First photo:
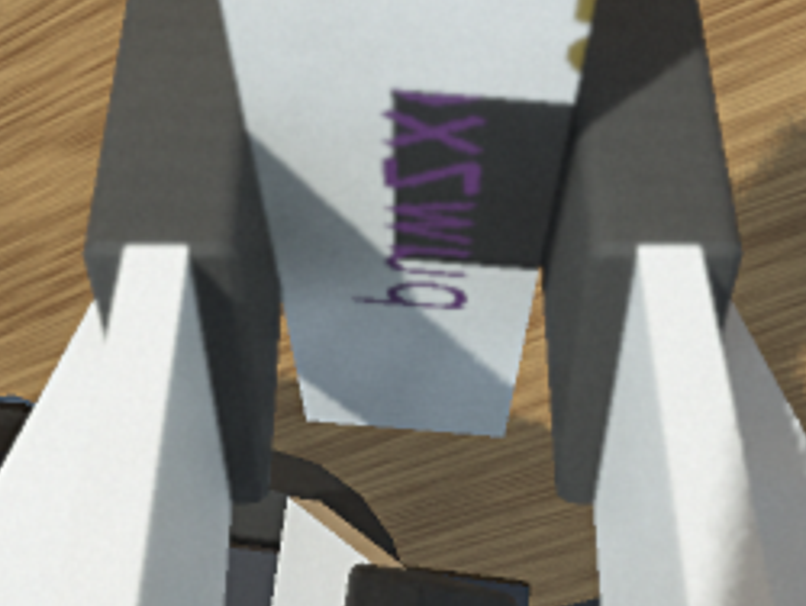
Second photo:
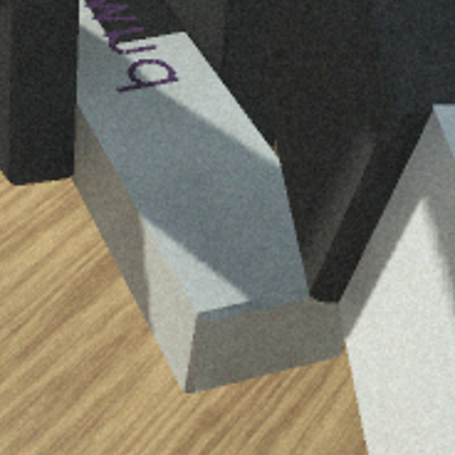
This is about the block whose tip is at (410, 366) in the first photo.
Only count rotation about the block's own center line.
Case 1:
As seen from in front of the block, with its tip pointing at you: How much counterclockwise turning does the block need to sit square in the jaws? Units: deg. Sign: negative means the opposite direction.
-5

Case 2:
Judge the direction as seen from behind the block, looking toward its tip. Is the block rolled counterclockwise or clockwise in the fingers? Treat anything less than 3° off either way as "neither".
Clockwise

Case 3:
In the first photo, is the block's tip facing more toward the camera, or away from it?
Away

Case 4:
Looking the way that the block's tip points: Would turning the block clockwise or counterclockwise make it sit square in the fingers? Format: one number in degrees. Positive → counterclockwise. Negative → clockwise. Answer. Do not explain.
+5
